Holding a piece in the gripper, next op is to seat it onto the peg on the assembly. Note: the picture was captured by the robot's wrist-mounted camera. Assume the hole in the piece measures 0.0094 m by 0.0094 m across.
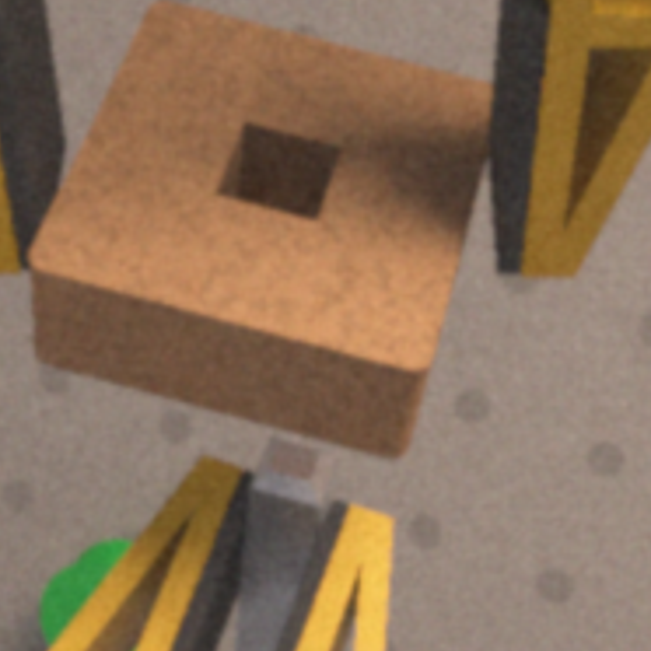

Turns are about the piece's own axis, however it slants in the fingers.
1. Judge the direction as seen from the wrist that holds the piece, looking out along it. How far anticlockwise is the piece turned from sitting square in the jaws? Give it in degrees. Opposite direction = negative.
-14
